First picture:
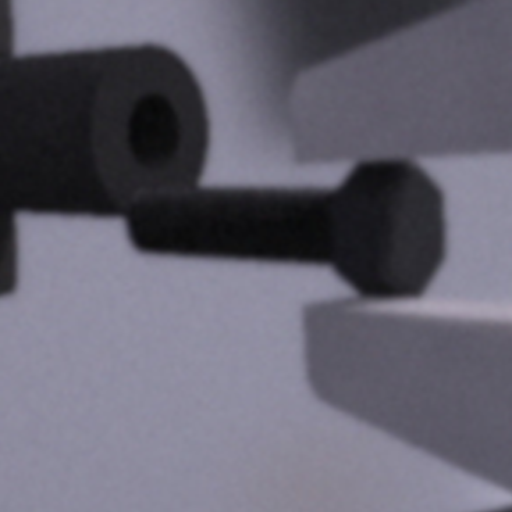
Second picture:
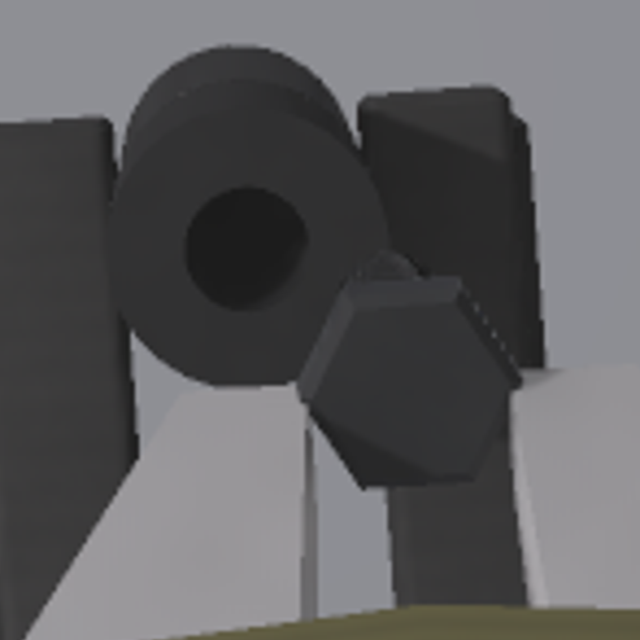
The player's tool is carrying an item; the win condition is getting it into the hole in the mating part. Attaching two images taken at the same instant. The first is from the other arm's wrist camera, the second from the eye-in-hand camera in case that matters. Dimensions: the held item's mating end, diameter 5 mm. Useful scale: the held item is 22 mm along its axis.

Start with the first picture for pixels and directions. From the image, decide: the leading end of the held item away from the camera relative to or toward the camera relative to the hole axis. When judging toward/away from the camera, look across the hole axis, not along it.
toward
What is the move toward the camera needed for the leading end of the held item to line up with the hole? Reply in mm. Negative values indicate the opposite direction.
-2
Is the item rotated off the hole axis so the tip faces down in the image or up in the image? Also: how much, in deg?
down, 1 degree
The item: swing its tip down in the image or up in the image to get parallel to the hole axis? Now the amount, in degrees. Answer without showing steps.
up, 1 degree
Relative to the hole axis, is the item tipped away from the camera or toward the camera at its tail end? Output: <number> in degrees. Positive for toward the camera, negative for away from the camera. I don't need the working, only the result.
0
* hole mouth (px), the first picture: [154, 132]
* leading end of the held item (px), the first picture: [146, 220]
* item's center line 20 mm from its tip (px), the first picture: [395, 228]
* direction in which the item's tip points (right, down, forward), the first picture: [-0.78, 0.03, 0.63]
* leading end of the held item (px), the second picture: [389, 303]
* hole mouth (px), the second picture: [247, 249]
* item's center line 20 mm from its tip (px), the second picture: [409, 384]
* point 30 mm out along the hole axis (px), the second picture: [259, 365]
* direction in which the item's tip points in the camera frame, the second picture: [0.04, -0.10, 0.99]
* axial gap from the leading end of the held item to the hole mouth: 2 mm
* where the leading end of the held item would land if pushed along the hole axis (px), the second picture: [387, 298]
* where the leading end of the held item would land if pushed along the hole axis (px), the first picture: [130, 219]
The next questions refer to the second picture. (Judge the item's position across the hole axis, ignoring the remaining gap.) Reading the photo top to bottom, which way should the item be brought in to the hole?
Toward the top
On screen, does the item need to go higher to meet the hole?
Yes
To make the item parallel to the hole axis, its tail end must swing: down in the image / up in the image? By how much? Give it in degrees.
0 degrees
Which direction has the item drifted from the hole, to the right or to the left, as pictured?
It has drifted to the right.
